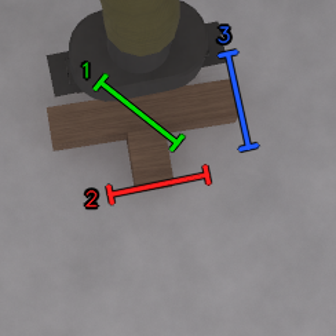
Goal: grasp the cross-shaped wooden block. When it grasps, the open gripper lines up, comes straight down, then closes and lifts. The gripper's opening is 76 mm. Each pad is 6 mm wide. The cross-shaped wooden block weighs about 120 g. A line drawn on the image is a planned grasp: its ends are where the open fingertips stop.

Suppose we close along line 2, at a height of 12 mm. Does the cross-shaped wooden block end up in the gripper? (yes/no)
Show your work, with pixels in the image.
Open fingertips: [110, 194] and [206, 174]
Way in: clear.
The fingers overlap it by 18 mm from their tips.
Width at the pads: 28 mm
Once gripped, the pads press on it head-on.
Weight: about 120 g
Center of mass: [142, 115], 56 mm horizontally from the middle of where it's gripped
The pads can hold that.
Answer: yes
